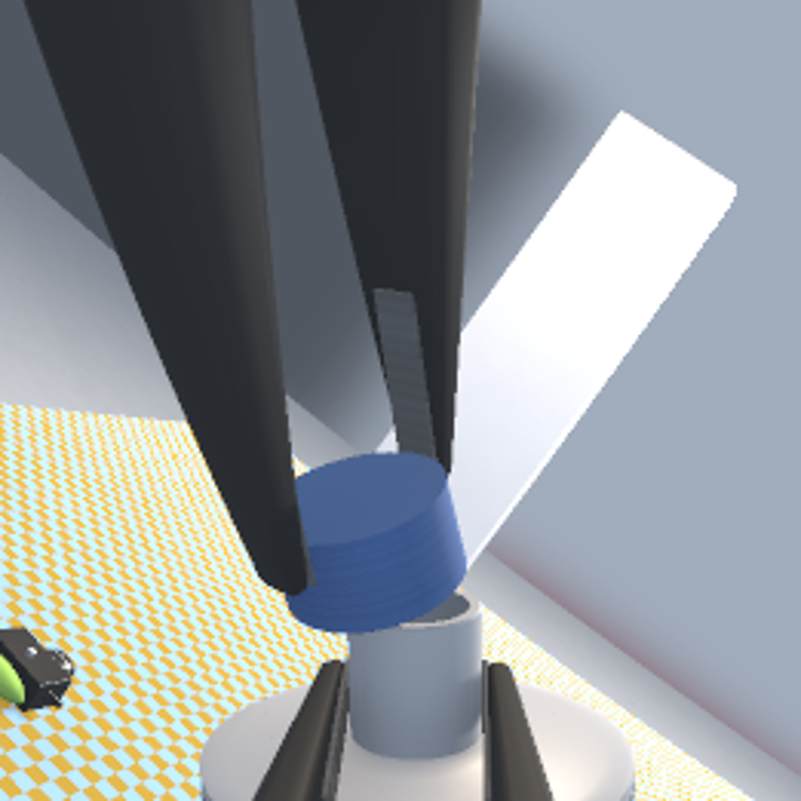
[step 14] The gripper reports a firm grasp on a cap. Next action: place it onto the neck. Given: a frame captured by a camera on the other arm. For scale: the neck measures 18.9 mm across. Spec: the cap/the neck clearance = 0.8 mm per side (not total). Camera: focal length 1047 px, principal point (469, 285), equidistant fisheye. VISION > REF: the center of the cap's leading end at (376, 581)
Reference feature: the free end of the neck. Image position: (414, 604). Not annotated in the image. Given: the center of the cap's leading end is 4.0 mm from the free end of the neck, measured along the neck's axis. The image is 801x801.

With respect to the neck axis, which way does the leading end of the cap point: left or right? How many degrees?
Right, 12.6°

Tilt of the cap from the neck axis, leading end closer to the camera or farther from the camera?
Farther

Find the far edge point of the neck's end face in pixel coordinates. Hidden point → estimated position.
(413, 584)

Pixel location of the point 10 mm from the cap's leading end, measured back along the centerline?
(359, 518)

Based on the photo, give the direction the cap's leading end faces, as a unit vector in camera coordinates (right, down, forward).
[0.20, 0.94, 0.27]

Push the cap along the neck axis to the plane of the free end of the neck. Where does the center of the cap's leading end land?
(377, 608)

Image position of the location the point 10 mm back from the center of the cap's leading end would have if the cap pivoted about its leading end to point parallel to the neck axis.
(375, 511)
